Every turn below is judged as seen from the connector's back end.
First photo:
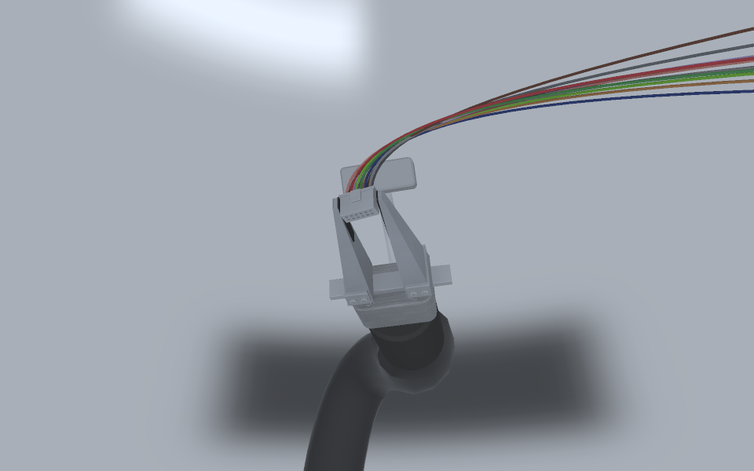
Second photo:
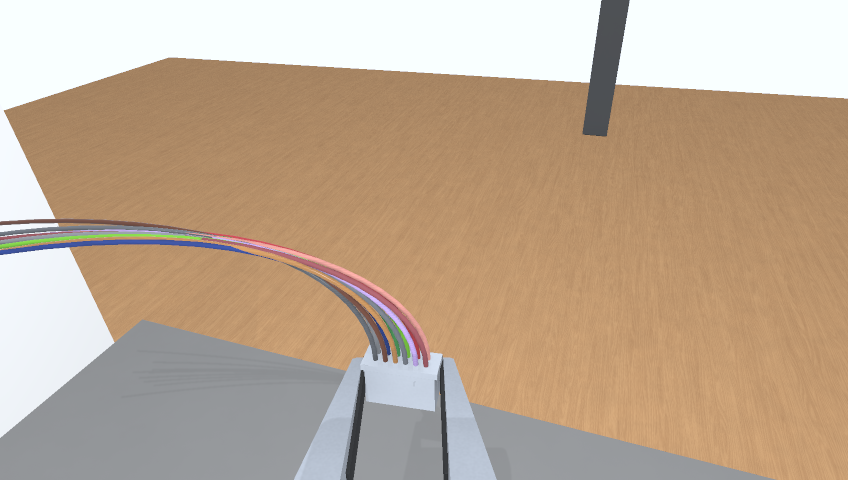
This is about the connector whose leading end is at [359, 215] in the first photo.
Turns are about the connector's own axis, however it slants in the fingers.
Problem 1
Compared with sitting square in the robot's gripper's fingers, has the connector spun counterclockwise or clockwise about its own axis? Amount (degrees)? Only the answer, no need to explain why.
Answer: Clockwise, 12°
